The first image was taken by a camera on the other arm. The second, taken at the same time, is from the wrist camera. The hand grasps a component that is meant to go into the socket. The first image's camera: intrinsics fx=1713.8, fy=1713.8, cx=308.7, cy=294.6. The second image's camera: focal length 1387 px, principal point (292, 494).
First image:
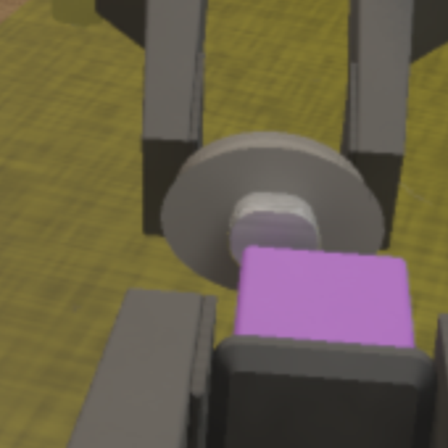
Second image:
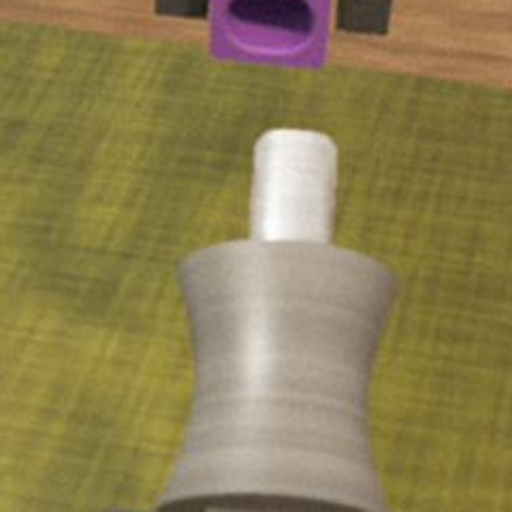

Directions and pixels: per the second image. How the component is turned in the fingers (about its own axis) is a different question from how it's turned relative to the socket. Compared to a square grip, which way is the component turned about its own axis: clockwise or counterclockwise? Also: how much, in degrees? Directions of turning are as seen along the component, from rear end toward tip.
Counterclockwise, 1.2°

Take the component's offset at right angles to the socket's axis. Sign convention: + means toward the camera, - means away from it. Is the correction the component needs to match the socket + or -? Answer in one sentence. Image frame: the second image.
The correction is +.

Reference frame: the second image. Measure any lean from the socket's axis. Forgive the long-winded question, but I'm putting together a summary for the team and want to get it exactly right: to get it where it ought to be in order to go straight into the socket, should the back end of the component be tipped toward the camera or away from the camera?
Toward

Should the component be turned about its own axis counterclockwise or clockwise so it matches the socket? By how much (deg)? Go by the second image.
Clockwise, 0.4°
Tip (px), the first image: (274, 242)
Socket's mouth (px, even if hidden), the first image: (319, 312)
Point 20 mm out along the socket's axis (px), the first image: (319, 227)
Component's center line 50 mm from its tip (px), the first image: (271, 195)
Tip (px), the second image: (296, 147)
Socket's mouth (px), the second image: (269, 22)
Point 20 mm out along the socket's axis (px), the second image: (259, 119)
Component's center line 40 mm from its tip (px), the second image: (276, 458)
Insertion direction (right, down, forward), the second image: [0.05, -0.78, 0.63]
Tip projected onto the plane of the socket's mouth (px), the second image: (303, 43)
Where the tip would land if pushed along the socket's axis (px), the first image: (268, 333)
